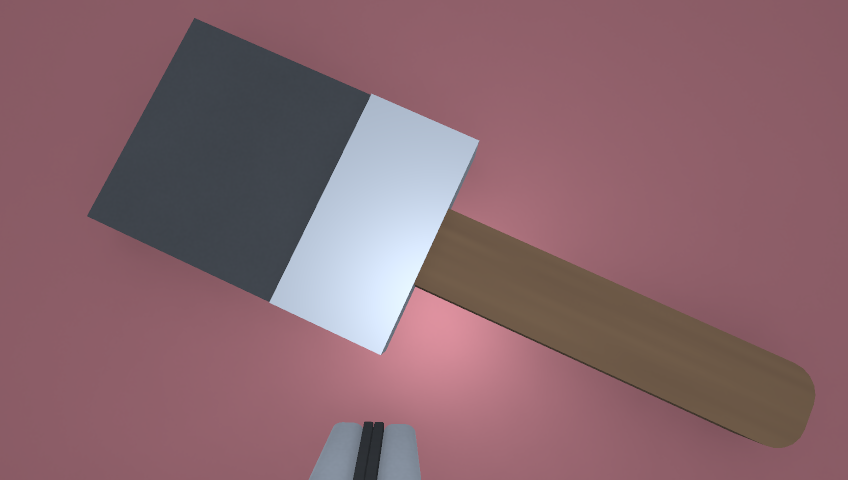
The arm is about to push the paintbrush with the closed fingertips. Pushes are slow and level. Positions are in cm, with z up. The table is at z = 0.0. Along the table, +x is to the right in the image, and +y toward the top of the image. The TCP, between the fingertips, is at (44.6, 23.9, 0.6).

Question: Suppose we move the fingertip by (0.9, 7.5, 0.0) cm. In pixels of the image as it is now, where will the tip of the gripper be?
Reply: (417, 111)

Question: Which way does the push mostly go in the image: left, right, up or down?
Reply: up

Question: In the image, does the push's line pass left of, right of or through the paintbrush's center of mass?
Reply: Through it

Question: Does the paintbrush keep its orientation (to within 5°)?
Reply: Yes.

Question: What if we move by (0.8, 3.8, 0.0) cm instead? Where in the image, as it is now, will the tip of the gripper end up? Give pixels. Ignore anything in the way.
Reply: (414, 271)
